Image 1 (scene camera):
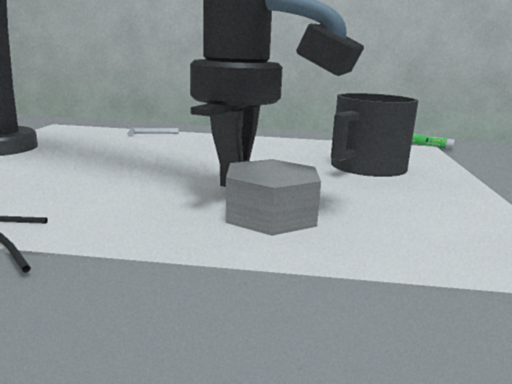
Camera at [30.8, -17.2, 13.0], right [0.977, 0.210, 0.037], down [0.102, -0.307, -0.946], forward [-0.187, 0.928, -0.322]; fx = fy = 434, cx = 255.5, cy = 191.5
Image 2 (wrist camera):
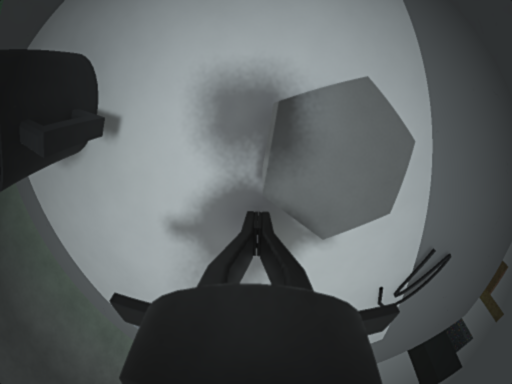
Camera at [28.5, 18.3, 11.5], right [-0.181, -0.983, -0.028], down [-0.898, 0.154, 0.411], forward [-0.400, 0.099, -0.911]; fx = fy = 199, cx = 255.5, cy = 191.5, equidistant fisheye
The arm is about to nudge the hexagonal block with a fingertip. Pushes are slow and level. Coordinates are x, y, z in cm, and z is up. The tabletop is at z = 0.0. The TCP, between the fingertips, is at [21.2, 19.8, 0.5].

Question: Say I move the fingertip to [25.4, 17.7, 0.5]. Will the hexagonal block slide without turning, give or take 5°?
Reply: No

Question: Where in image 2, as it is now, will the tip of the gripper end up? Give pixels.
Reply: [280, 160]

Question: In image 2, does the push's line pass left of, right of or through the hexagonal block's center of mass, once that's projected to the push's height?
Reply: Left of it

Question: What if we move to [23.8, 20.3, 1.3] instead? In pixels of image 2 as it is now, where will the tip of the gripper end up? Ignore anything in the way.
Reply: [240, 198]
